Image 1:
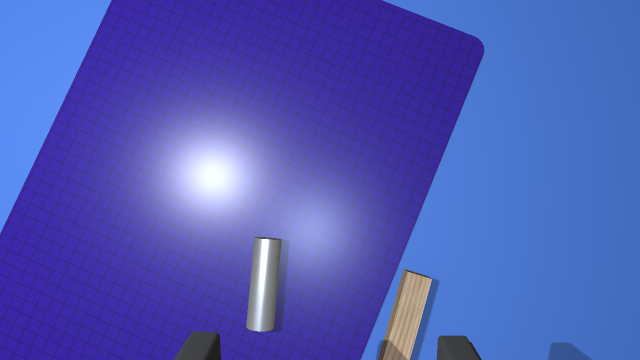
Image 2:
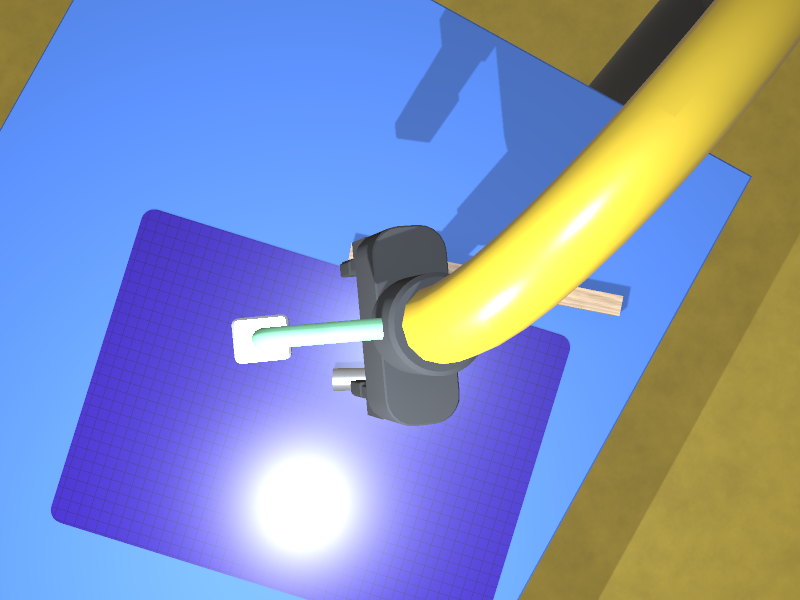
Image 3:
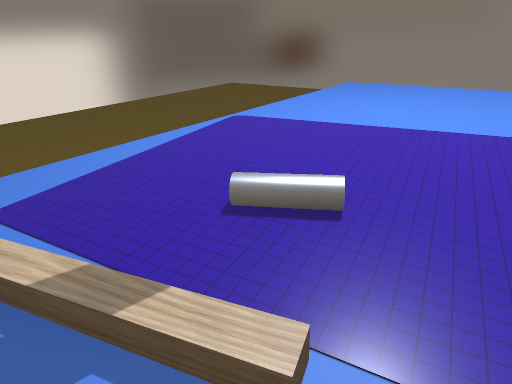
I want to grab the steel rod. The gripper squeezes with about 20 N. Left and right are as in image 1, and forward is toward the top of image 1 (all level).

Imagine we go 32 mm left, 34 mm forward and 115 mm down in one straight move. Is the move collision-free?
Yes.
